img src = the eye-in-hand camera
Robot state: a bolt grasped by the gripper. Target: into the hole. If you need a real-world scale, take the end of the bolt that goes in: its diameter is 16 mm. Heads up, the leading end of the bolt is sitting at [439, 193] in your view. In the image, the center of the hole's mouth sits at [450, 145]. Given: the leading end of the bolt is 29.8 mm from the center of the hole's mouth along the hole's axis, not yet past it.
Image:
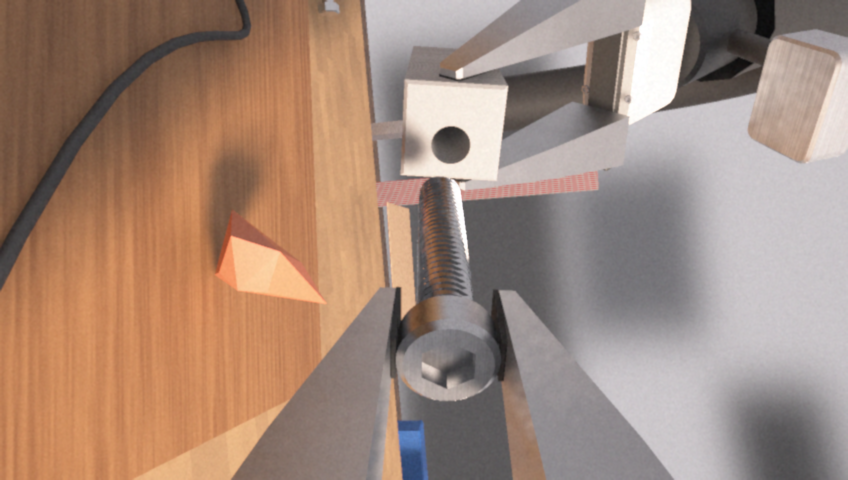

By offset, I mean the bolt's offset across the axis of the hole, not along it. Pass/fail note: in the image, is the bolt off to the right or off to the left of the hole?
Off to the left

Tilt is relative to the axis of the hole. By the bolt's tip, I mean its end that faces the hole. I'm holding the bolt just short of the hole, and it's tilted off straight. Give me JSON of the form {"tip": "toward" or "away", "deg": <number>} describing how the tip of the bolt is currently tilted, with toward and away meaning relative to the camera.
{"tip": "toward", "deg": 2}

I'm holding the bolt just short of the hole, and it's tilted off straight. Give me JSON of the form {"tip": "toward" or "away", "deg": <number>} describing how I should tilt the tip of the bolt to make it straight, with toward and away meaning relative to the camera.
{"tip": "away", "deg": 2}

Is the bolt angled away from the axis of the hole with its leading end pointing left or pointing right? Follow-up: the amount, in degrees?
Left, 1°

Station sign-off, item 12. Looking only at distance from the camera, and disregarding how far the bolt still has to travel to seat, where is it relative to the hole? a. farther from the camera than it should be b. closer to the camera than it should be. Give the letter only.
a

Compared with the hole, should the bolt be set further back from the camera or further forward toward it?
Further forward
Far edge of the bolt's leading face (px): [440, 210]
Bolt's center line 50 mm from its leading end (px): [442, 259]
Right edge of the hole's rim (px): [470, 144]
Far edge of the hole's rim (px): [451, 164]
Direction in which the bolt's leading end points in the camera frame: [0.01, -0.47, 0.88]
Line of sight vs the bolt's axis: 24°
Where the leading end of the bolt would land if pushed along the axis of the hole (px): [439, 168]
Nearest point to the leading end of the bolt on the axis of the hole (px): [452, 168]
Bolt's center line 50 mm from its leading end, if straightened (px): [439, 254]
